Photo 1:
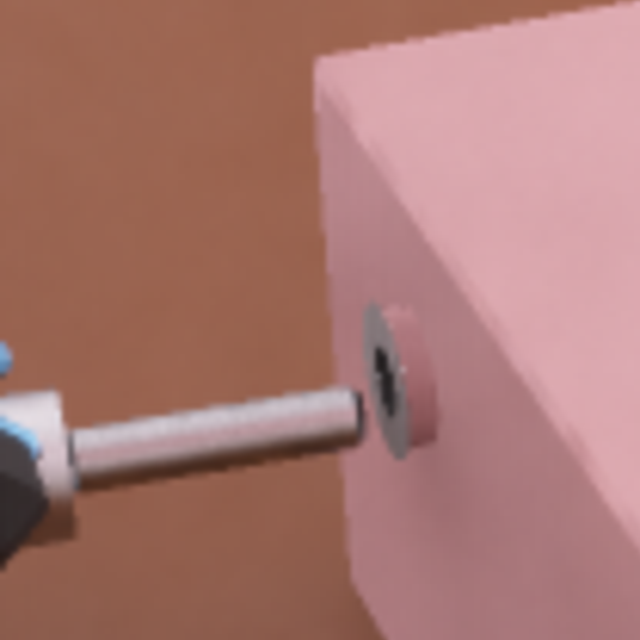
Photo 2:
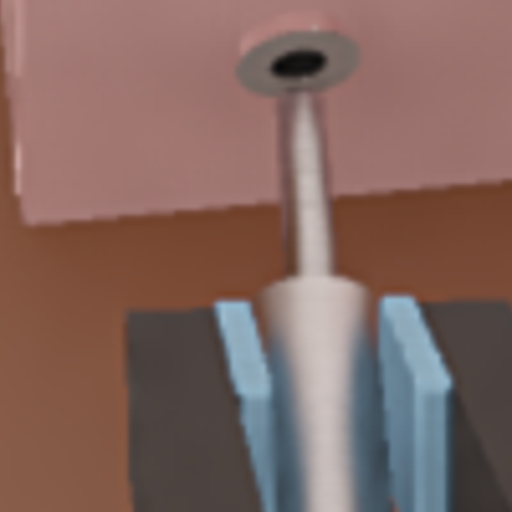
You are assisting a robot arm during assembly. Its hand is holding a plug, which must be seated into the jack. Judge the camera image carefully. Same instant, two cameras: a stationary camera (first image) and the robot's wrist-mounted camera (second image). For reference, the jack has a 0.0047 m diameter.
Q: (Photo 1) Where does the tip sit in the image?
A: [363, 415]
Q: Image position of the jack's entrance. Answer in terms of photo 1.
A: [386, 381]
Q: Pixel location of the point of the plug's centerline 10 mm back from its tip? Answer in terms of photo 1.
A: [199, 442]
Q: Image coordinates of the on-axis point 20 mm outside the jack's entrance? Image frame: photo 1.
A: [60, 448]
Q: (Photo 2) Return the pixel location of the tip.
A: [298, 94]
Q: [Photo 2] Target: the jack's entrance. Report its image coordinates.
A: [298, 64]
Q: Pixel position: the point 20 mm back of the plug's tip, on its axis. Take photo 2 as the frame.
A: [314, 330]
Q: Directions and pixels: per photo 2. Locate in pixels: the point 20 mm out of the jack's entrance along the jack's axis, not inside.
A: [345, 294]
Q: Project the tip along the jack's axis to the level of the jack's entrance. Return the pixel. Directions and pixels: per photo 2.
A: [295, 78]
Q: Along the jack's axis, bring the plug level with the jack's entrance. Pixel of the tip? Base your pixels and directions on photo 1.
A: [388, 410]
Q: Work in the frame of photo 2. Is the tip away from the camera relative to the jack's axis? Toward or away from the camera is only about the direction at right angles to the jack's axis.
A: yes
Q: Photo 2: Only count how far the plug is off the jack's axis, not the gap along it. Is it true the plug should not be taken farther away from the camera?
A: Yes
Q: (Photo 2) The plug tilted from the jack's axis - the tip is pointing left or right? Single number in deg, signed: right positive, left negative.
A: +7
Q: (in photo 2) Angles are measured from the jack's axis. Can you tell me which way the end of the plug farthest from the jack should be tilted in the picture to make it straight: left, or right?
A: Right
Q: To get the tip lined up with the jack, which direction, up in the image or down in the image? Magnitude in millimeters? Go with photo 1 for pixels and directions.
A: up, 2 mm
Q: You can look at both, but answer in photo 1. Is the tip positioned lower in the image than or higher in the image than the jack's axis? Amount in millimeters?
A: lower, 2 mm
